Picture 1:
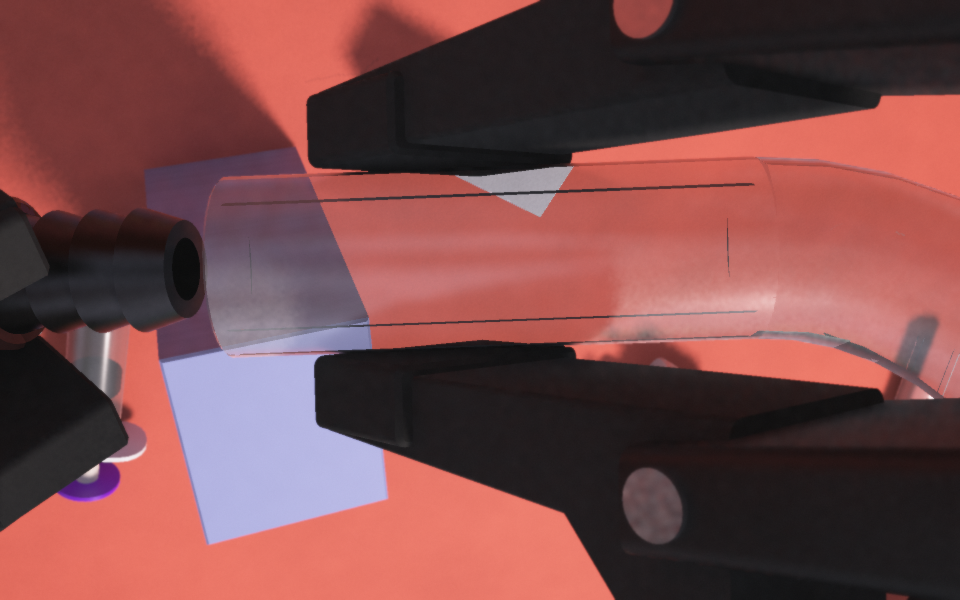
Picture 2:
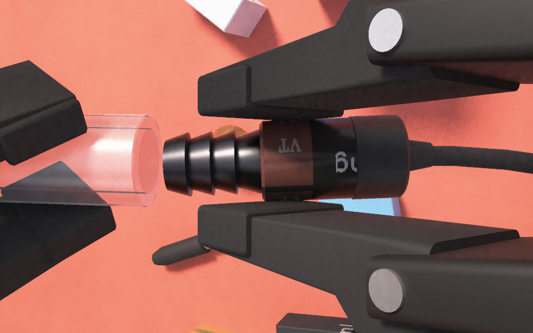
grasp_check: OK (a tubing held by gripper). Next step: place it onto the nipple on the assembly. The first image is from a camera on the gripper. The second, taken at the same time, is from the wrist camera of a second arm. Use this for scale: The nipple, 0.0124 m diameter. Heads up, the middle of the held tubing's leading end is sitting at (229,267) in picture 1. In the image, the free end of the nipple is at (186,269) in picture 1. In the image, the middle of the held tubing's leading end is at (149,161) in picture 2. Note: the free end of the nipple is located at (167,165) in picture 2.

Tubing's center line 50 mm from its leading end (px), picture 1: (733,248)
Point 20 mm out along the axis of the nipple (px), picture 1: (385,264)
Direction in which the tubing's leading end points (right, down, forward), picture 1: [-1.00, 0.04, 0.01]
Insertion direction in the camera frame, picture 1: [-0.99, 0.02, 0.14]
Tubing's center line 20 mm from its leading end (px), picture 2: (51,158)
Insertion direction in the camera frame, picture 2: [1.00, -0.04, 0.00]
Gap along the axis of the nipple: 0.004 m
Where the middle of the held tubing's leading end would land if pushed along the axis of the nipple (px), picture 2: (168,160)
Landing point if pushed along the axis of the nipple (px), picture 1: (193,268)
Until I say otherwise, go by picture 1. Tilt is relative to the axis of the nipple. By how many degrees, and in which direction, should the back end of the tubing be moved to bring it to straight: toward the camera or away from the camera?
7°, toward the camera
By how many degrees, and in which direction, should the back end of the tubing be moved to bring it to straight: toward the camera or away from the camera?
7°, toward the camera
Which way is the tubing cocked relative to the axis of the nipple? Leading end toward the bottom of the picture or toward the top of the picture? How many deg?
Down, 1°
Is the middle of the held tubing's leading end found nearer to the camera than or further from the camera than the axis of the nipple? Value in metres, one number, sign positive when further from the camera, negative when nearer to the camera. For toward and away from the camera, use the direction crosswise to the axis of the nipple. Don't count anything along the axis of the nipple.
0.002
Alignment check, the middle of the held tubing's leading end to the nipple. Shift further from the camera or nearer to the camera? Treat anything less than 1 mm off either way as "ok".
Nearer
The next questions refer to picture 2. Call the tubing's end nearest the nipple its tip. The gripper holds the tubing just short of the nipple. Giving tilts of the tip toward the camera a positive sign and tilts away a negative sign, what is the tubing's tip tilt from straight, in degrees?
+6°
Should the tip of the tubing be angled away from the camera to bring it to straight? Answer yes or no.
yes
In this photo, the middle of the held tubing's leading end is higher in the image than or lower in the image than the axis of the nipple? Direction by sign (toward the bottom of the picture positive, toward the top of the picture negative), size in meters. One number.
-0.001
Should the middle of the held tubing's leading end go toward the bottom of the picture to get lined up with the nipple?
Yes
